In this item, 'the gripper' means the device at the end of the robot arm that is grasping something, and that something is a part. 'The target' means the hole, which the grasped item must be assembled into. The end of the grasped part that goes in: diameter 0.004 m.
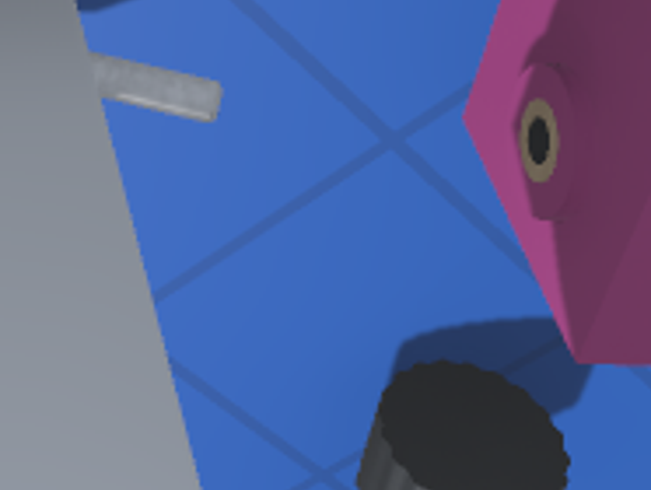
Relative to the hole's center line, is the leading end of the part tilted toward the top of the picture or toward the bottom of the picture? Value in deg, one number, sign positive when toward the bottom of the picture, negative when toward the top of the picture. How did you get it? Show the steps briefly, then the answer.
Leading end at (219, 103)
10 mm back along its center line: (115, 78)
If it were straight, that would be at (113, 97)
The difference has a component of 19.2 px toward the top of the picture
At about 10.75 px/mm, that's 19.2 / 10.75 = 1.8 mm
Its back end leans asin(1.8 / 10) = 10° that way, so its leading end points toward the bottom of the picture
Answer: 10
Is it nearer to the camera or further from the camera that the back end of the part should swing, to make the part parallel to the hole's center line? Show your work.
If it were straight, the part would be seen about 78° from end-on
It's seen about 91° from end-on
Its back end leans 91 - 78 = 13° further from the camera, so its leading end points nearer to the camera
Answer: Nearer
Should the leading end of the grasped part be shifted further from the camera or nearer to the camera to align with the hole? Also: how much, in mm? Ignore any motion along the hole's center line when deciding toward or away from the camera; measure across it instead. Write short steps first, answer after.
Leading end at (219, 103), hole at (538, 140)
Gap along the axis ≈ 31.2 mm
Pushed straight in, it lands at (545, 122)
Its miss has a component of 6.2 px nearer to the camera
Scale that way ≈ 4.79 px/mm
Offset = 6.2 / 4.79 = 1.3 mm
Answer: Further, 1.3 mm
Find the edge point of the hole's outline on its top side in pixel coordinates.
(538, 116)
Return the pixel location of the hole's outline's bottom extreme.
(538, 165)
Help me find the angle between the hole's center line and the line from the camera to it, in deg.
65°
